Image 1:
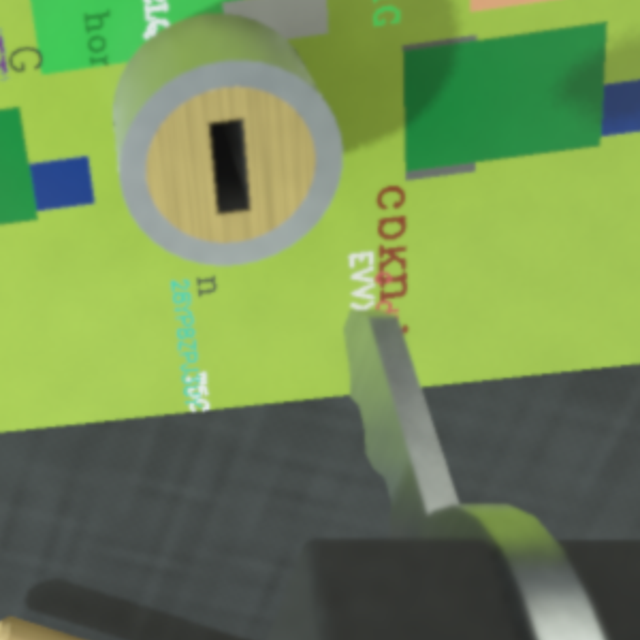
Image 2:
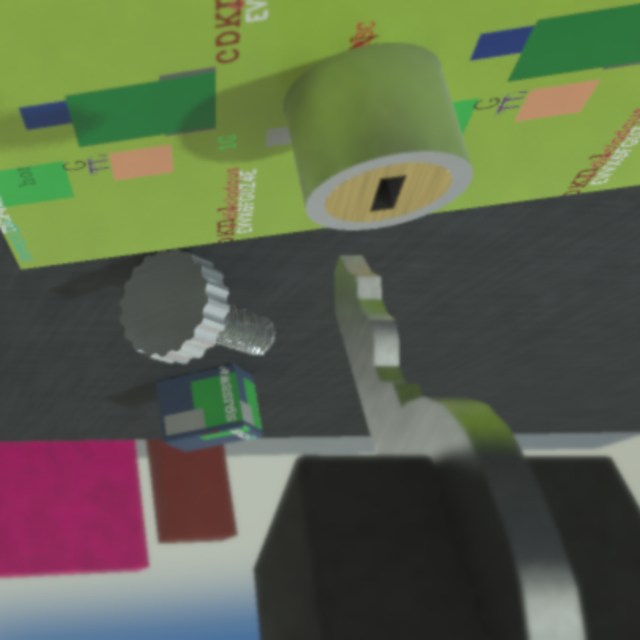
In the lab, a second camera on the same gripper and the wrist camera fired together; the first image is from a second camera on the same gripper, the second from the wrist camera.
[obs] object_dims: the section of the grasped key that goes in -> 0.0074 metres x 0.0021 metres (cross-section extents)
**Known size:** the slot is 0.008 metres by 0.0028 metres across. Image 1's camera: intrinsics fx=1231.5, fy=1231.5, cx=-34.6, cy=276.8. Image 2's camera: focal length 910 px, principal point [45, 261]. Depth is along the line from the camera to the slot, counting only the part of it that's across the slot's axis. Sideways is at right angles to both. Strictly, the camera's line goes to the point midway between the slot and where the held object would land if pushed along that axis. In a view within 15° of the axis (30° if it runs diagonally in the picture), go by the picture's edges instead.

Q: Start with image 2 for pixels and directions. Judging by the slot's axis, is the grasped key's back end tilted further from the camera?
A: no
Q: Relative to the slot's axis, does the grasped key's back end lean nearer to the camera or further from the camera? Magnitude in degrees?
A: nearer, 19°
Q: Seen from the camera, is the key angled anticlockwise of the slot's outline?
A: No
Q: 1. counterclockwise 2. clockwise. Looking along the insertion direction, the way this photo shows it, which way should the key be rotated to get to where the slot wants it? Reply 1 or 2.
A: 1
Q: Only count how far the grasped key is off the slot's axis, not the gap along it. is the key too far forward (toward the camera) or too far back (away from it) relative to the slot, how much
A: too far forward, 10 mm
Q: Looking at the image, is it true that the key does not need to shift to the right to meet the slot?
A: No
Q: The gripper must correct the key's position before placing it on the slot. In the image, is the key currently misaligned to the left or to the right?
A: To the left
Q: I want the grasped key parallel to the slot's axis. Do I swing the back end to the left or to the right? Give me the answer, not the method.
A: left
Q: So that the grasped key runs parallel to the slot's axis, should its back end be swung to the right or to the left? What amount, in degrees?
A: left, 4°
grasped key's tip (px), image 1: [360, 319]
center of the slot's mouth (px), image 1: [230, 167]
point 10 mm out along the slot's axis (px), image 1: [246, 218]
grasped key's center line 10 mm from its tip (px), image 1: [393, 428]
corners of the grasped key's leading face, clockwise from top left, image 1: [349, 309], [378, 309], [371, 329], [343, 329]
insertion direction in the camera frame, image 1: [0.07, -0.45, 0.89]
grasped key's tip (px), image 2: [348, 263]
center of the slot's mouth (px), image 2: [387, 193]
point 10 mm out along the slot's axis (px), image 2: [408, 277]
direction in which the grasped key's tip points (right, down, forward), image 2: [0.00, -0.72, 0.69]
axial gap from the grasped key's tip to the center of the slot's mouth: 11 mm
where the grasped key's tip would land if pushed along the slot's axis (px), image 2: [325, 164]
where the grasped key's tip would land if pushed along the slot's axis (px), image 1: [331, 254]
